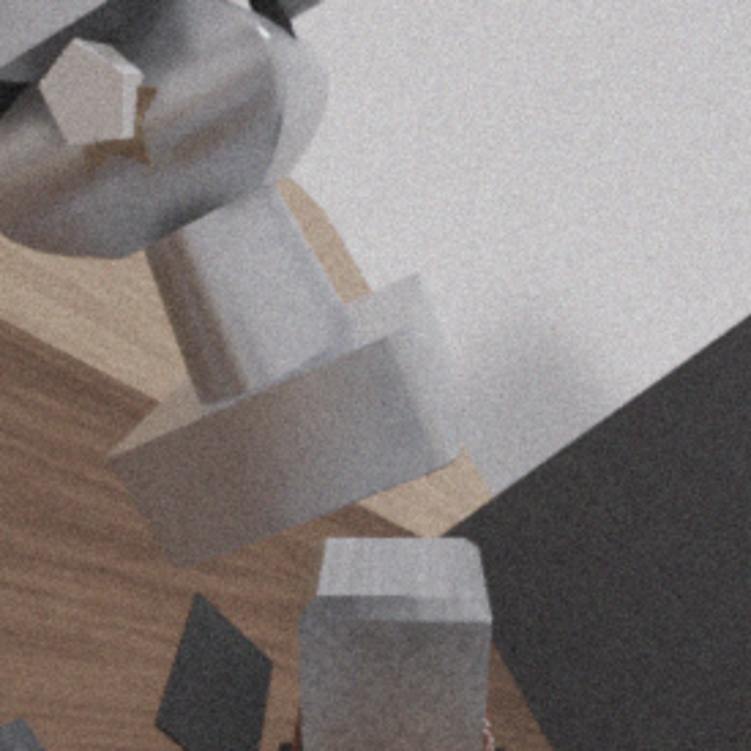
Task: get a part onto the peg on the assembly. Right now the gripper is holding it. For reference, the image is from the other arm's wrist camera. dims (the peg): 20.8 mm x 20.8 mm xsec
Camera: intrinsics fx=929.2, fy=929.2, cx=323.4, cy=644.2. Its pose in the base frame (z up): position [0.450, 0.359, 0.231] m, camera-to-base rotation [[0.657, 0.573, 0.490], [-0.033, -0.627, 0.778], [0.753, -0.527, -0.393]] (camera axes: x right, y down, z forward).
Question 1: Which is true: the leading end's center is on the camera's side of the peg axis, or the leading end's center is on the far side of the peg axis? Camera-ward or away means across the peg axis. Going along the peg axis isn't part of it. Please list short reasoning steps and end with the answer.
Leading end at [326, 467], peg at [394, 564]
Gap along the axis ≈ 13.4 mm
Pushed straight on, it lands at [328, 585]
Its miss has a component of 19.8 px towards the camera
Scale that way ≈ 3.6 px/mm
Offset = 19.8 / 3.6 = 5.5 mm
Answer: Camera's side
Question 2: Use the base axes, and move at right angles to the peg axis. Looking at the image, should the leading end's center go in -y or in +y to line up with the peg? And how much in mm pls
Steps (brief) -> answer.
Move right ≈ 7.5 mm, along [0.63, -0.06, 0.77]
Move away from the camera ≈ 5.5 mm, along [0.18, 0.98, -0.07]
y: 7.5 × -0.06 + 5.5 × 0.98 = 4.9 mm
Answer: 4.9 mm +y
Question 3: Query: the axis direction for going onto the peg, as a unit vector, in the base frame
[0.75, -0.18, -0.63]
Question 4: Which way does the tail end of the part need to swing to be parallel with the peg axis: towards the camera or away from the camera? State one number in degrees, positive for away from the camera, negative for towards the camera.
-1
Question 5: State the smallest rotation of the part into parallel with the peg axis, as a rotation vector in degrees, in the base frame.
[5, 23, -1]
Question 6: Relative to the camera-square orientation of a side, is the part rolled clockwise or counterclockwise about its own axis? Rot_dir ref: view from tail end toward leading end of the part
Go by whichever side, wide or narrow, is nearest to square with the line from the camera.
Clockwise
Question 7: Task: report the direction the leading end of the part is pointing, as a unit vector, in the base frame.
[0.94, -0.20, -0.28]
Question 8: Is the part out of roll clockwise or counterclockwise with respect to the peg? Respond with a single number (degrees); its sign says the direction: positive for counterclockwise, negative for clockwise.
-3
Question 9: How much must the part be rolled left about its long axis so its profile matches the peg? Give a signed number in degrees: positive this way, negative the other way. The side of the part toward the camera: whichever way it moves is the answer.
-3
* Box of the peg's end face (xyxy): [317, 537, 472, 596]
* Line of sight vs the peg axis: 67 degrees
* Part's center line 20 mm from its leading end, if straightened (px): [321, 260]
